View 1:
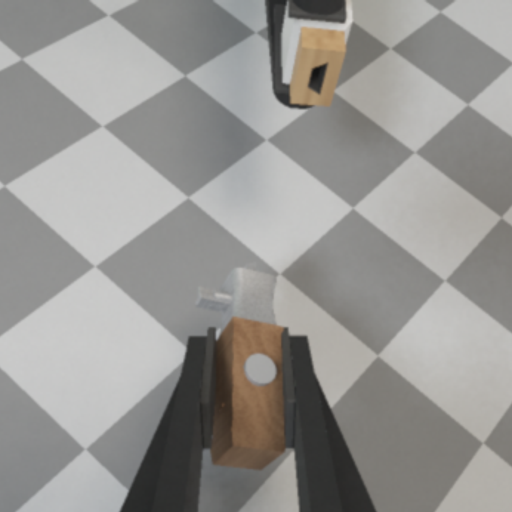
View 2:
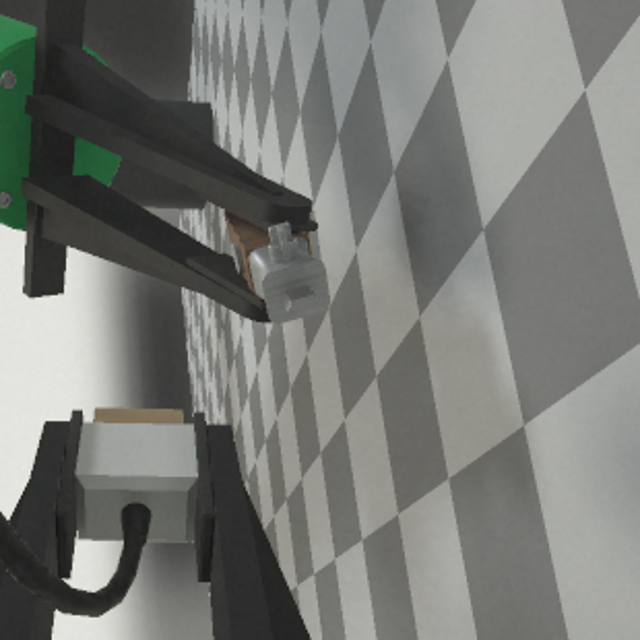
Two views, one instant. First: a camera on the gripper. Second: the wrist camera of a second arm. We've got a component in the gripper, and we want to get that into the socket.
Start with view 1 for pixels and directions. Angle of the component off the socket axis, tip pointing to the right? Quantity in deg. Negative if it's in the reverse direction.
-1
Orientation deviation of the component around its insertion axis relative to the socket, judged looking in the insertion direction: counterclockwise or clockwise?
clockwise
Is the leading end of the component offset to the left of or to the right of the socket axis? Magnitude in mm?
left, 17 mm
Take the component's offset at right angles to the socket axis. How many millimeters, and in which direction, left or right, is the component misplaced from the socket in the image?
17 mm, left
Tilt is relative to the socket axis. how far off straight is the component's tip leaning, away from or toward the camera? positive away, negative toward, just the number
+6°
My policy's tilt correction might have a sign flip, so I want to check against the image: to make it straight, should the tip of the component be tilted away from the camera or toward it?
The tip should be tilted toward the camera.
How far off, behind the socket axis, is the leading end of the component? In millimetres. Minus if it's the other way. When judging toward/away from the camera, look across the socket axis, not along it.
+29
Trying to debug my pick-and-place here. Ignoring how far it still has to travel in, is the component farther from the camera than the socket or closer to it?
Farther
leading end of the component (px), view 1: (247, 269)
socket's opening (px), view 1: (316, 78)
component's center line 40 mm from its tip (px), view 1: (247, 422)
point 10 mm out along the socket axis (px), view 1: (318, 114)
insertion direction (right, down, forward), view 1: [0.00, -0.93, 0.38]
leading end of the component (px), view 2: (302, 302)
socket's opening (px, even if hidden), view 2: (138, 431)
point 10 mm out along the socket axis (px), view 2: (139, 403)
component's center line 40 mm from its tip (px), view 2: (260, 235)
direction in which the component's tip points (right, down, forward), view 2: [0.09, 0.53, -0.85]
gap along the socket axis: 30 mm
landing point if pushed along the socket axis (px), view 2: (329, 373)
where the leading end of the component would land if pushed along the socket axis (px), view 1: (247, 170)
